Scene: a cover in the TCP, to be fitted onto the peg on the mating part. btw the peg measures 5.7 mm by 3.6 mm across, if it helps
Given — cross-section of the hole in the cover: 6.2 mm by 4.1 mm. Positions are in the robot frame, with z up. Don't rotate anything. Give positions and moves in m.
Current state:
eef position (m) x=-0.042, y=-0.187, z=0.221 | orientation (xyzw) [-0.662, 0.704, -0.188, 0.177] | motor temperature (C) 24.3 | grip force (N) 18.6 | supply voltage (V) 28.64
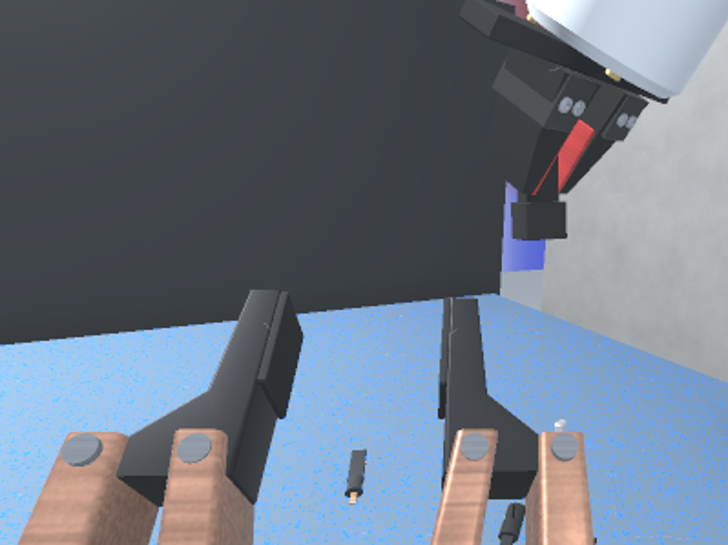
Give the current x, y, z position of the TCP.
x=-0.042, y=-0.187, z=0.221
